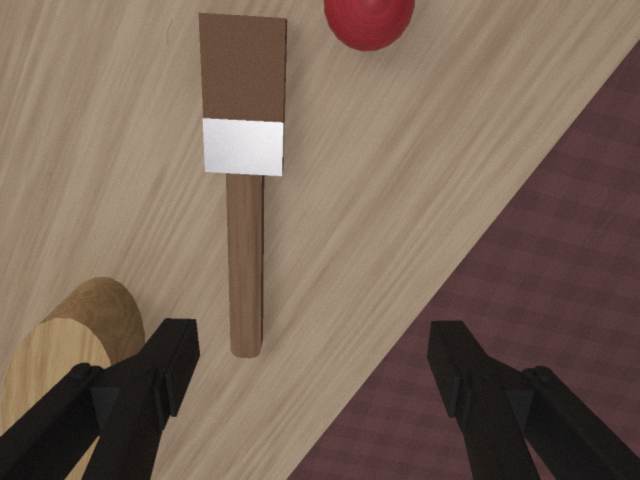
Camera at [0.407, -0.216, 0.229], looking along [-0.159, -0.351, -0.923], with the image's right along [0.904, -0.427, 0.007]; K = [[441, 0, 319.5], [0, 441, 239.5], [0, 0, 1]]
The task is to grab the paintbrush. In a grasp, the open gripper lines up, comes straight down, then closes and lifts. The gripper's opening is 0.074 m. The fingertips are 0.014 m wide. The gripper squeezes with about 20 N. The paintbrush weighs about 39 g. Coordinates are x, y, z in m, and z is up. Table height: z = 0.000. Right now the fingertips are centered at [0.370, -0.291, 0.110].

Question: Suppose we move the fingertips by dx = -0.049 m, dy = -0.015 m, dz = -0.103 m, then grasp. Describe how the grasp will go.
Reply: It's held firmly, and lifts cleanly.

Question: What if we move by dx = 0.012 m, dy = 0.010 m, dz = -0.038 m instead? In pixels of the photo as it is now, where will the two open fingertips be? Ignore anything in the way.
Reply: [236, 248] and [426, 250]

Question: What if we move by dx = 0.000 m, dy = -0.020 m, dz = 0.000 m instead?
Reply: [230, 382] and [449, 384]

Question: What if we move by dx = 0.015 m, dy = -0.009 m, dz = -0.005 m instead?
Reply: [255, 332] and [476, 333]

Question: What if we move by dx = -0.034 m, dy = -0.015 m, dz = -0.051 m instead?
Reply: [179, 322] and [342, 323]

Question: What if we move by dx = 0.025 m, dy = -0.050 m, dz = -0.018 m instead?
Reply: [331, 383] and [520, 384]

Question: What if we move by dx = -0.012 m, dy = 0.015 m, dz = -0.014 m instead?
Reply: [154, 292] and [370, 294]

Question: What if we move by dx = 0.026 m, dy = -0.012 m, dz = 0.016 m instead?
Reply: [285, 367] and [541, 369]

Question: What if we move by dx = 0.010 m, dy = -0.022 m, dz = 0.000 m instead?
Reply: [257, 376] and [477, 377]
